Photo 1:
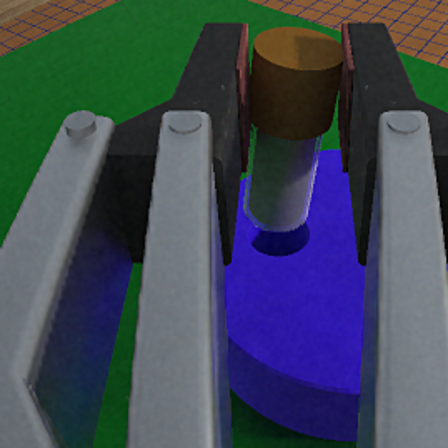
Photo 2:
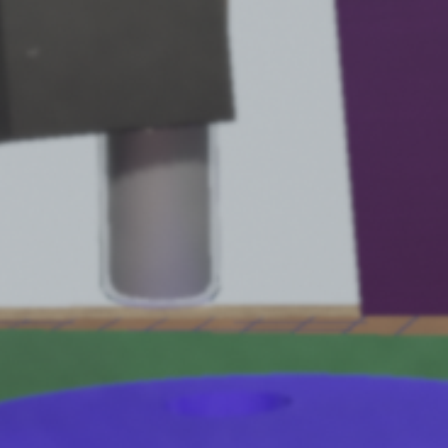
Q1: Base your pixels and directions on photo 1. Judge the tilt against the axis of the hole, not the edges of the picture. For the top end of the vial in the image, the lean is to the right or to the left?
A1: right
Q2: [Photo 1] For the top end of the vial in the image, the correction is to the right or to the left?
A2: left
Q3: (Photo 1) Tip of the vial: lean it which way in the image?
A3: Right
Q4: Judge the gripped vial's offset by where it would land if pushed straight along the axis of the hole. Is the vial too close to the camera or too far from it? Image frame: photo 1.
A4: Too close
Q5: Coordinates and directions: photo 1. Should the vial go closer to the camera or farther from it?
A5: Farther
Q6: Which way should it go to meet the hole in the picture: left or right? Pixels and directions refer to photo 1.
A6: Right
